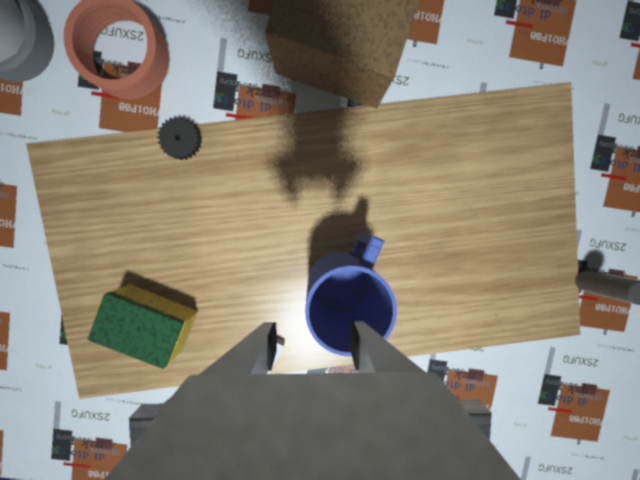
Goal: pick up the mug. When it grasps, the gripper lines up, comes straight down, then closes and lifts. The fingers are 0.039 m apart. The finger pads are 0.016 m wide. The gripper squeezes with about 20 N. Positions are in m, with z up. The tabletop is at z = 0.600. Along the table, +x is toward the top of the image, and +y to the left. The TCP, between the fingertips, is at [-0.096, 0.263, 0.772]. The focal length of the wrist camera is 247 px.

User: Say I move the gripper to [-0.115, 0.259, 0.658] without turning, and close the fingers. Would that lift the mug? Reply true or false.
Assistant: true
